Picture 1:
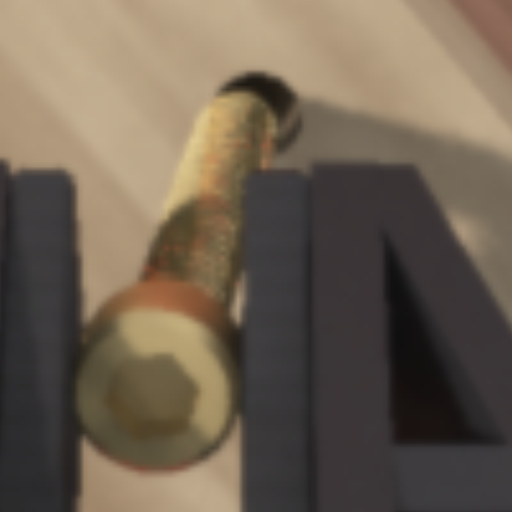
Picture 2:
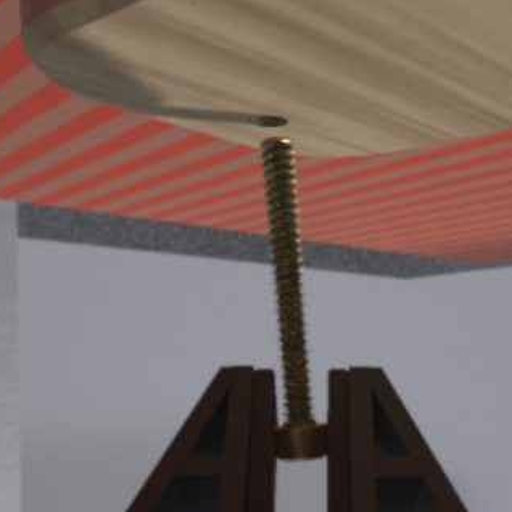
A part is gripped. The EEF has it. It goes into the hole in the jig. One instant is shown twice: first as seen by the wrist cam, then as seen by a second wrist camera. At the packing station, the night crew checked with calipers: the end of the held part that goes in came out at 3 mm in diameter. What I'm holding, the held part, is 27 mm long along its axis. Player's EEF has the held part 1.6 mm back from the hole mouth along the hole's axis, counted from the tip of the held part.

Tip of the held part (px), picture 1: (237, 131)
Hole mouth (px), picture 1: (256, 116)
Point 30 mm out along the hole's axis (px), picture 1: (265, 464)
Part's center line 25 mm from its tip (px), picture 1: (160, 372)
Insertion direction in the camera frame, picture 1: [0.01, -0.38, 0.92]
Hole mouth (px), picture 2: (268, 121)
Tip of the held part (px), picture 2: (276, 140)
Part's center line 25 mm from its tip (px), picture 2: (300, 436)
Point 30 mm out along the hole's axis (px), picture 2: (267, 478)
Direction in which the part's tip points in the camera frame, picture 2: [-0.08, -0.99, -0.10]
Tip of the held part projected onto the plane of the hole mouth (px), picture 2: (276, 121)
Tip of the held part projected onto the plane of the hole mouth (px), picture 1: (237, 118)
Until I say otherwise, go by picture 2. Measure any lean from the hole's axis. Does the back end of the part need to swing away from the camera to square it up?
No
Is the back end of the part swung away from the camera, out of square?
Yes
